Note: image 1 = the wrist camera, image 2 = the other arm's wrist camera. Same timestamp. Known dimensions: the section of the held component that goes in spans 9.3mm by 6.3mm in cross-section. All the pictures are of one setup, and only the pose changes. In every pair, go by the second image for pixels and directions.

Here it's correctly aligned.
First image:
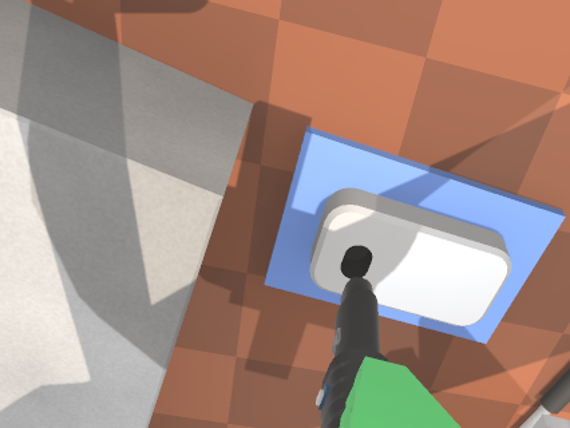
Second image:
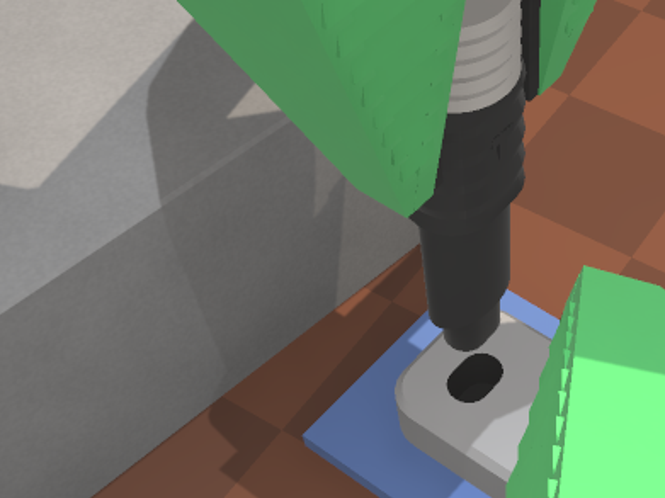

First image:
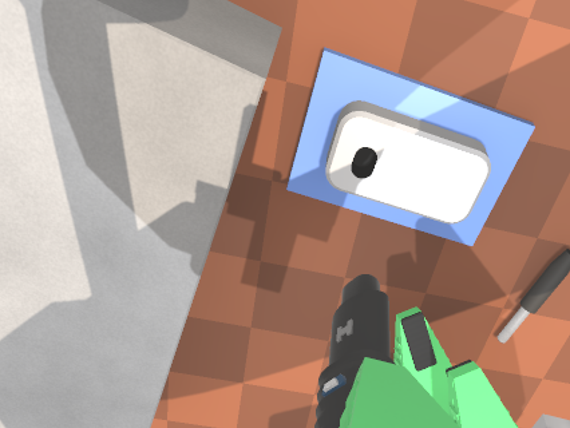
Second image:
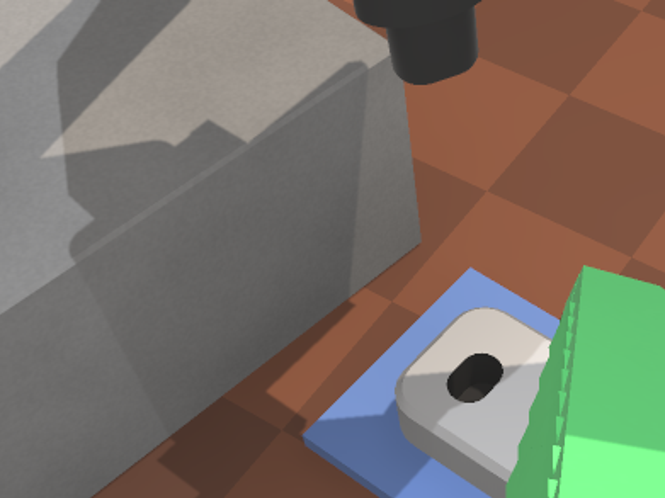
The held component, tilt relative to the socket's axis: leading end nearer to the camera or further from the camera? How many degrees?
Further, 1 degree

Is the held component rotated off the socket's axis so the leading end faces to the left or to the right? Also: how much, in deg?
Right, 2 degrees

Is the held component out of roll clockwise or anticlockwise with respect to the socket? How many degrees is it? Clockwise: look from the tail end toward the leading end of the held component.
Clockwise, 29 degrees
